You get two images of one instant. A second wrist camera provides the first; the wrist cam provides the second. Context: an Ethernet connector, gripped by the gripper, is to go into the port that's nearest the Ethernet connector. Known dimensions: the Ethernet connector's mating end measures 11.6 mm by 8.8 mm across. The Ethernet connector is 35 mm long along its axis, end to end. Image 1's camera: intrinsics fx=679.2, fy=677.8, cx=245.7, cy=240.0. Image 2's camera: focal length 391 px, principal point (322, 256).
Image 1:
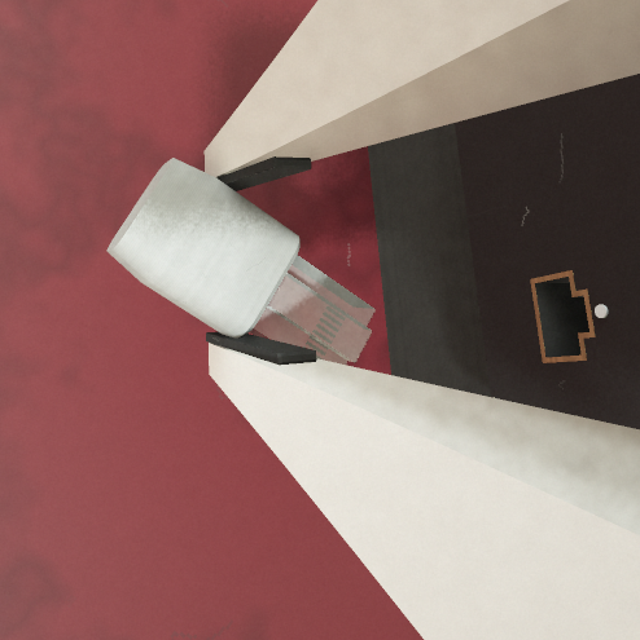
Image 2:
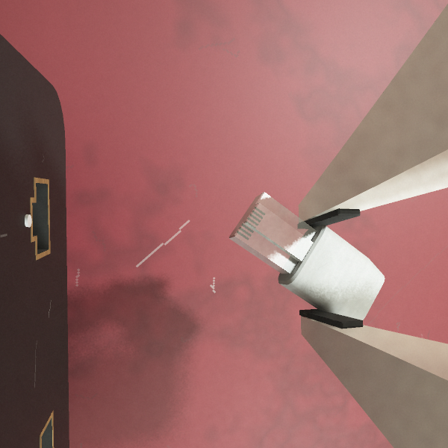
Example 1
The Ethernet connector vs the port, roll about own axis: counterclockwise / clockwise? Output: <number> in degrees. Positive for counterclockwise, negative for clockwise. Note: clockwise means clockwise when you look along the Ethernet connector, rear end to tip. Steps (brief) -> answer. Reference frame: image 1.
Across its tip, its midline runs from (326, 379) to (365, 309)
Matched to the port, that would run from (330, 379) to (361, 309)
So it's rolled about 10° clockwise
=> -10

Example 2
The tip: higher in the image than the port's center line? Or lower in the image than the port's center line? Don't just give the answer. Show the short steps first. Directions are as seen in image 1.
Tip at (346, 343), port at (557, 317)
Gap along the axis ≈ 36.5 mm
Pushed straight in, it lands at (543, 335)
Its miss has a component of 17.0 px down in the image
Scale that way ≈ 6.3 px/mm
Offset = 17.0 / 6.3 = 2.7 mm
=> lower

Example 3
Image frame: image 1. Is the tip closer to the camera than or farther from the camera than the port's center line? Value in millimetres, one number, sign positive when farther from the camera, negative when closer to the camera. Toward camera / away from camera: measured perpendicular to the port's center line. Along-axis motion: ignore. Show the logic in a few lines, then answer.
Image 1: tip at (346, 343), port at (557, 317)
Image 2: tip at (245, 215), port at (42, 218)
Let g be the gap along the axis, d the offset away from image 1's camera, and s the offset downward in image 1
s ≈ 2.7 mm
In image 1 it looks 27.7 mm out along the axis: 0.7 g + 0.71 d - 0.01 s = 27.7
In image 2 it looks 36.2 mm out along the axis: 0.97 g + 0.24 d = 36.2
Solving: g = 36.6 mm, d = 3.0 mm
=> 3.0
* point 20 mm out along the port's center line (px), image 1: (453, 320)
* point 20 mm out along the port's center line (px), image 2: (164, 223)
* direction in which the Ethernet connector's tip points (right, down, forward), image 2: [-0.77, -0.55, -0.33]
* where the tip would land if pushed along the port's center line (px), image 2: (47, 203)
